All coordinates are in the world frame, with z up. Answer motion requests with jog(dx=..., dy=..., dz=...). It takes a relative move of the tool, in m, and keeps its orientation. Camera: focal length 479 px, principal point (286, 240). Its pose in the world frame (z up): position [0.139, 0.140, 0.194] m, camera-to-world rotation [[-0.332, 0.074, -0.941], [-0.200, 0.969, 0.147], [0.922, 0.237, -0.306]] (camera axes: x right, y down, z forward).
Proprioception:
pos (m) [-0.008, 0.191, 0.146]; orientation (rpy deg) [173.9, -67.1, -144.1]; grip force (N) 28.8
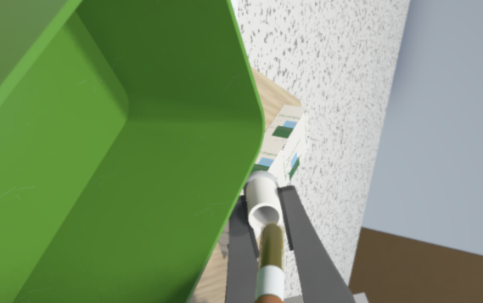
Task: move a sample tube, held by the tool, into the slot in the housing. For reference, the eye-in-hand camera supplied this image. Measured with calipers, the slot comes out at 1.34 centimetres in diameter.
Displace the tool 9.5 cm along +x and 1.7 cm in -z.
jog(dx=0.095, dy=0.000, dz=-0.017)
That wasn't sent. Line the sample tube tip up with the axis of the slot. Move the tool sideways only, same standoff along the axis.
jog(dx=-0.004, dy=0.009, dz=-0.001)
